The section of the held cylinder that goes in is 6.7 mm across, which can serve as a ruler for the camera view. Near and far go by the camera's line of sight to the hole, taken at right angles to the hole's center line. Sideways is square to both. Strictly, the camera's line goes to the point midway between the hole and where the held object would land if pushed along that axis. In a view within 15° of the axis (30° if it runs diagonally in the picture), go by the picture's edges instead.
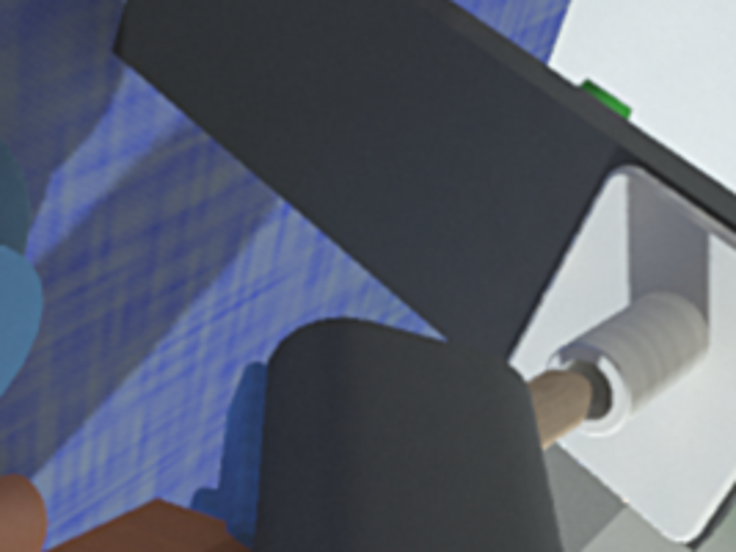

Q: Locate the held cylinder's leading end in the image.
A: [576, 389]
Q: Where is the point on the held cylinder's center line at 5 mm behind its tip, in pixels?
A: [554, 402]
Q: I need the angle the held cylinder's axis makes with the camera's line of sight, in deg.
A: 33 degrees
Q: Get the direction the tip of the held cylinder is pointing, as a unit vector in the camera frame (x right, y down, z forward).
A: [0.61, -0.10, 0.79]
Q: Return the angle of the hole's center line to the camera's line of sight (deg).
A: 36 degrees
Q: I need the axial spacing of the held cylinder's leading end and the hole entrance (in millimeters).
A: 0.3 mm
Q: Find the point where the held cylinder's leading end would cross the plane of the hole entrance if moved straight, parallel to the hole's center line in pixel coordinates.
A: [578, 388]
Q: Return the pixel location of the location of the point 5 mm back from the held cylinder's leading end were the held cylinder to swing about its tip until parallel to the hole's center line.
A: [553, 404]
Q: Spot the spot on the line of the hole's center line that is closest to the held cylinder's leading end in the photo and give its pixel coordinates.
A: [583, 391]
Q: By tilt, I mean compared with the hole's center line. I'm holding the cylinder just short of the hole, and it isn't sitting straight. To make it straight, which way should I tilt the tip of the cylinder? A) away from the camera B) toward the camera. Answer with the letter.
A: B
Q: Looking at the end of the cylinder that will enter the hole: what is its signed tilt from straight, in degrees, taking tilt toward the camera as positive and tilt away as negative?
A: -4°
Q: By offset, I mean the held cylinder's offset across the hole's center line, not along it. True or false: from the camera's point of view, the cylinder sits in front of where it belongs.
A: False
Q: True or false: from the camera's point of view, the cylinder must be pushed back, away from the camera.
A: False
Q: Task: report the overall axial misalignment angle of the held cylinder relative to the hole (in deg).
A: 4 degrees
